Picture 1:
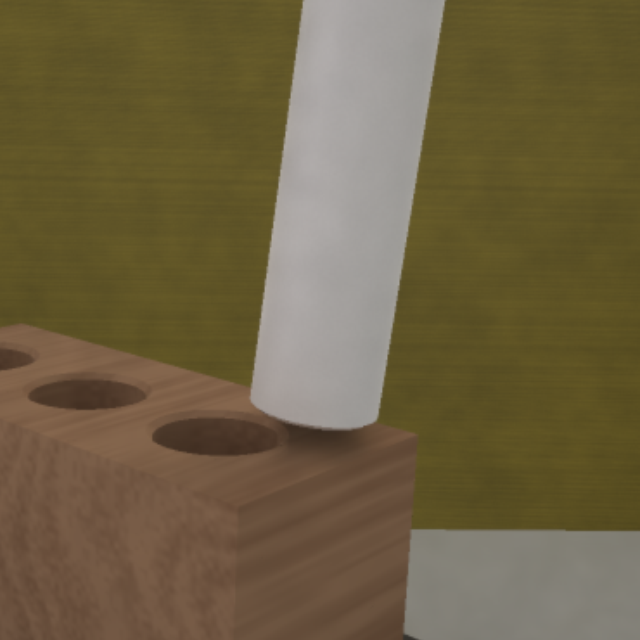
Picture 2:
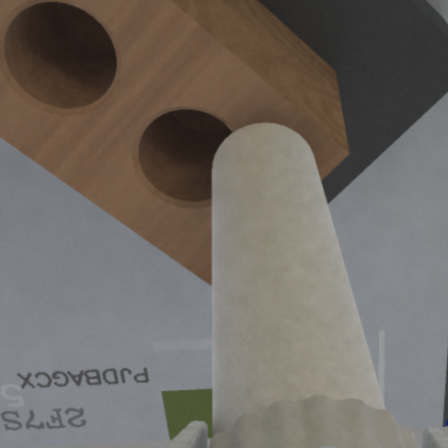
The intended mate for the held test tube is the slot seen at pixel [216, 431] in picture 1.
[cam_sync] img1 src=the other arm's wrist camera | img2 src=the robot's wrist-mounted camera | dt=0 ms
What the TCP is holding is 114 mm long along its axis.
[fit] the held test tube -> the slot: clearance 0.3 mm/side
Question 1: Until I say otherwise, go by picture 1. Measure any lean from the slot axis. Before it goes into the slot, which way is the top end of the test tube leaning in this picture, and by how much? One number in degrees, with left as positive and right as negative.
-5.2°

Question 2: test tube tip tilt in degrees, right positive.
-5.2
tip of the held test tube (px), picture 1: (313, 410)
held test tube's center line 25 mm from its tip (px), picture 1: (329, 299)
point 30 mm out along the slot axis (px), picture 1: (221, 298)
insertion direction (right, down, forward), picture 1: [-0.03, 0.97, 0.24]
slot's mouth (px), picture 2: (189, 159)
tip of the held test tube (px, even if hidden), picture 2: (264, 168)
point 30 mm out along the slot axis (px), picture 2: (174, 213)
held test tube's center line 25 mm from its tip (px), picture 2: (270, 214)
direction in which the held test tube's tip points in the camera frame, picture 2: [-0.13, -0.47, 0.87]
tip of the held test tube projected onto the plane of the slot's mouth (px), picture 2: (264, 160)
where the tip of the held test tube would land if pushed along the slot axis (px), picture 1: (311, 434)
